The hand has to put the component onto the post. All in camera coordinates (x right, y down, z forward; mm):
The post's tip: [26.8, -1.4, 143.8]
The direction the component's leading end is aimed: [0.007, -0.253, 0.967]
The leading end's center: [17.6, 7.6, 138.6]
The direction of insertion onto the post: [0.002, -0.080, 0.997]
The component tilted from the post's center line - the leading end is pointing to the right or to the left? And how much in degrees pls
0°
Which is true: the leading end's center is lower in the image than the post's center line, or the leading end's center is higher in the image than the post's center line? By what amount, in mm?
8.6 mm lower
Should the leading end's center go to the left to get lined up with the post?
No
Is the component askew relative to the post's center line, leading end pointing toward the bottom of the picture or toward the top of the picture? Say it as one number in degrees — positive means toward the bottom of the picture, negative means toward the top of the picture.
-10
